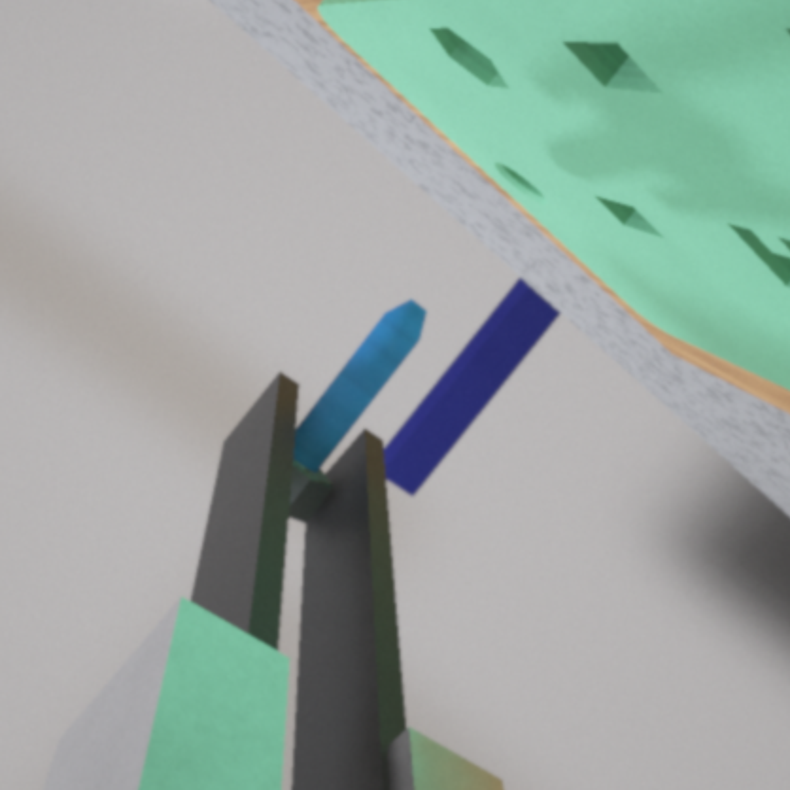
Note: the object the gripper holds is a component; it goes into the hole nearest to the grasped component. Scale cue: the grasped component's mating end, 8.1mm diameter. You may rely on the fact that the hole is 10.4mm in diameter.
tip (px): [419, 305]
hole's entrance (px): [520, 183]
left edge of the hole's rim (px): [498, 166]
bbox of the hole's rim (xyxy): [498, 165, 543, 201]
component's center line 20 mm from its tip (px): [351, 392]
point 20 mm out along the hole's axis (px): [451, 271]
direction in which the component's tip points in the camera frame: [0.61, -0.79, -0.11]
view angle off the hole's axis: 80 degrees
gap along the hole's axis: 29 mm
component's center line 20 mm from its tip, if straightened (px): [350, 392]
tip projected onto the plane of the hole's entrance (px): [520, 175]
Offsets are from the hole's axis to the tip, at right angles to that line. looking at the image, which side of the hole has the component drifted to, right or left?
left
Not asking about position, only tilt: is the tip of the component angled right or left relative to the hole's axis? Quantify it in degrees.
0 degrees
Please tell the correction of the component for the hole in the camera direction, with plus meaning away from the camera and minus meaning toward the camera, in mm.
+5 mm
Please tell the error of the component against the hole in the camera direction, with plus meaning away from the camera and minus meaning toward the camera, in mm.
-5 mm
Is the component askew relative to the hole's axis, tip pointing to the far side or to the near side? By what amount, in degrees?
1 degree to the far side
